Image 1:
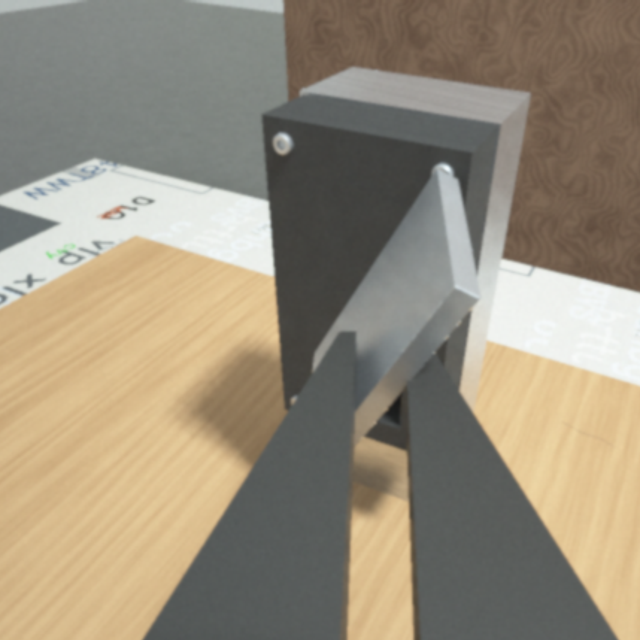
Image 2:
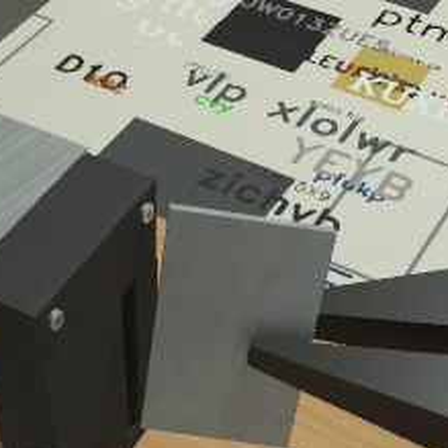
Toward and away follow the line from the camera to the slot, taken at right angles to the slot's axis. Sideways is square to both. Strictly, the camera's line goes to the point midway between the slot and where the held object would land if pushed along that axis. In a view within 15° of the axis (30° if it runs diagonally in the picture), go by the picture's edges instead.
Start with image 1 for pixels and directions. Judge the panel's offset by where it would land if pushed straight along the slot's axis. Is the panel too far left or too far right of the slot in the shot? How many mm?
Left, 13.3 mm
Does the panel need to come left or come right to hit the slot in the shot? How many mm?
Right, 13.3 mm
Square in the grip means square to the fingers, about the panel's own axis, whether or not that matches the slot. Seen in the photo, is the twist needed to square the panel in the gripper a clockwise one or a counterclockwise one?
It's a counterclockwise twist.
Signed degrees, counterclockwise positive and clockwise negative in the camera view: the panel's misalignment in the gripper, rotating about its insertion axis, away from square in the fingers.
-29°
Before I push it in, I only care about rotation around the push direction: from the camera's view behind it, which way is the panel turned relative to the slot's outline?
Clockwise
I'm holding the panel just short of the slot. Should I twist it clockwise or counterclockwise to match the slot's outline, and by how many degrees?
Counterclockwise, 28 degrees.
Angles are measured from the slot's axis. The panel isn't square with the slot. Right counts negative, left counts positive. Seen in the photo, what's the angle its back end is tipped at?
-23°
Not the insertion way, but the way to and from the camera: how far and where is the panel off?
19.6 mm too close to the camera
